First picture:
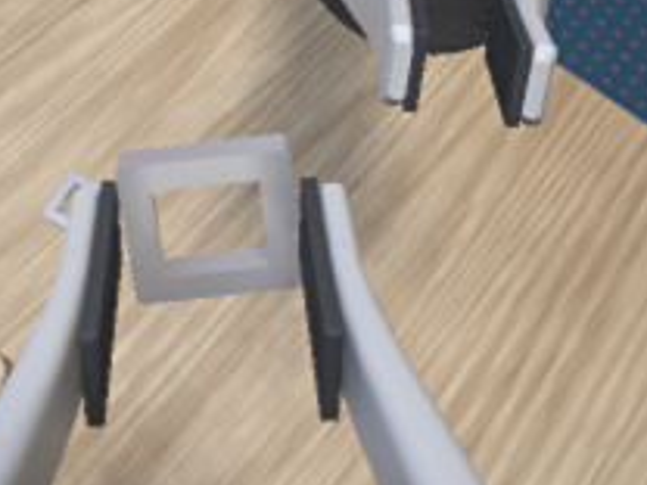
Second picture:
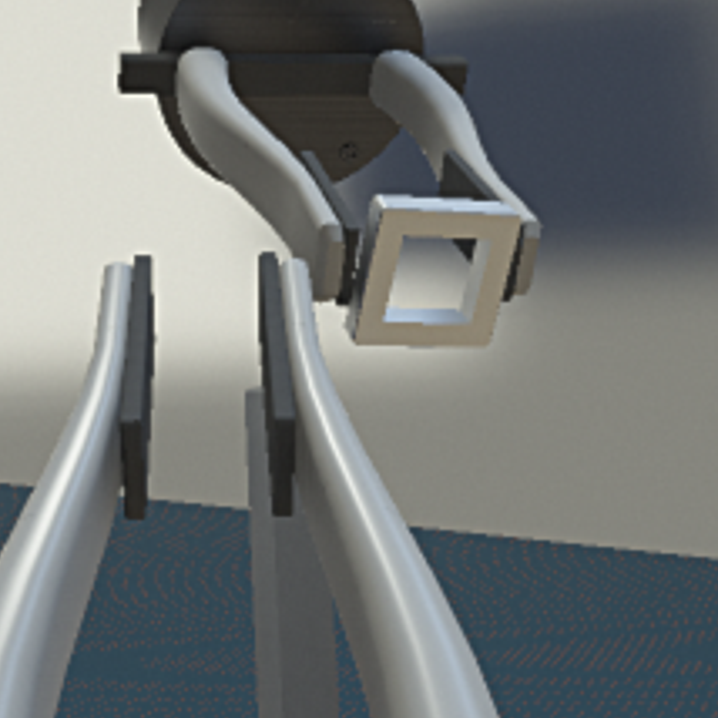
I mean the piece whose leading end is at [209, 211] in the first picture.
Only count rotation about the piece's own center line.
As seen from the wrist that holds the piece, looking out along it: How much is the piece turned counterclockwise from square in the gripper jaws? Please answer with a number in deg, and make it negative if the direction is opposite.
5
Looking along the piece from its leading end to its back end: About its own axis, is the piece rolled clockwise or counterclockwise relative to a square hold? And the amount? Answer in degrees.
5° clockwise
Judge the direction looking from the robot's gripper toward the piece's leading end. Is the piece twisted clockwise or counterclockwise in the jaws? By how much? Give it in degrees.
5° counterclockwise
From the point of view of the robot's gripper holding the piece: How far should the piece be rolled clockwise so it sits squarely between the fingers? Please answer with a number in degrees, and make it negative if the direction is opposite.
5
